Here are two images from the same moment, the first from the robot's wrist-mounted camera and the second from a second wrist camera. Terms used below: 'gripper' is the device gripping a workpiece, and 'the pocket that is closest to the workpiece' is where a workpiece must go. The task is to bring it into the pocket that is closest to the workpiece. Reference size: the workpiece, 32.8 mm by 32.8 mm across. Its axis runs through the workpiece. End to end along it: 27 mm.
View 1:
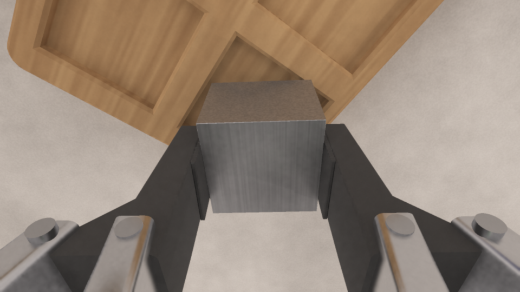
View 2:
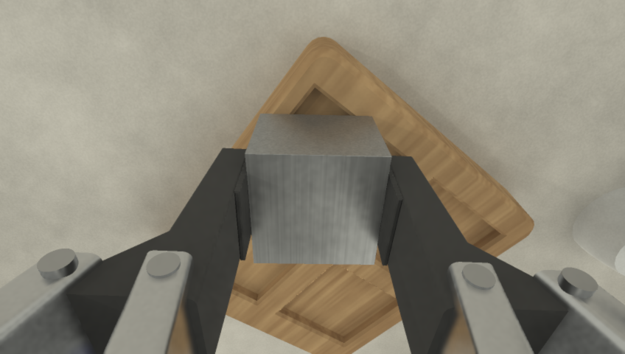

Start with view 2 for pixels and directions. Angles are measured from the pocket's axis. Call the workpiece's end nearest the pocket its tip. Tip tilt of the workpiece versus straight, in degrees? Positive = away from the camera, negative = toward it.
+2.3°
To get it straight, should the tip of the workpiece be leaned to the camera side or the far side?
Lean it 2.3° to the camera side.
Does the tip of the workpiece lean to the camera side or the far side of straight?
It leans to the far side, by 2.3°.
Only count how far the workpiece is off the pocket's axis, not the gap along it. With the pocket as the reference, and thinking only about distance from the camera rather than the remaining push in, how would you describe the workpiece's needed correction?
Further from the camera
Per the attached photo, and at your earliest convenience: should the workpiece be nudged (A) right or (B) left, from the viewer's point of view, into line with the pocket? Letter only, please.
A
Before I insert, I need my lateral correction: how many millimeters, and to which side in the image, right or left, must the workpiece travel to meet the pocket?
3.0 mm, right
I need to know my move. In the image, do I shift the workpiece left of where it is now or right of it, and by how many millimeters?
Right of it, 3.0 mm
